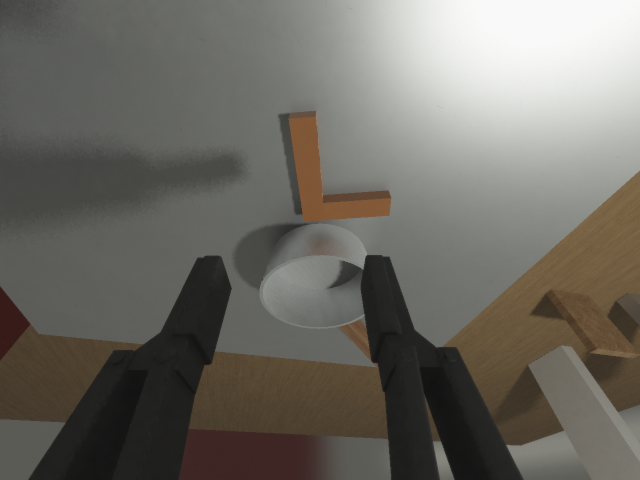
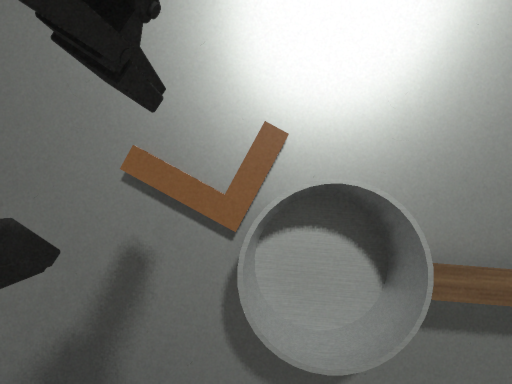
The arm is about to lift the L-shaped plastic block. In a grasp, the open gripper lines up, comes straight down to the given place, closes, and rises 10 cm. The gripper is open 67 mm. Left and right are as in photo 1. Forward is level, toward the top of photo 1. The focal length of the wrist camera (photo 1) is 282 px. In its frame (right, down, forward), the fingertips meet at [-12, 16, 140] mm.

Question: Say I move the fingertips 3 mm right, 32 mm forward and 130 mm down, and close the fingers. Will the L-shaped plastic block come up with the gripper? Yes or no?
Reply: Yes
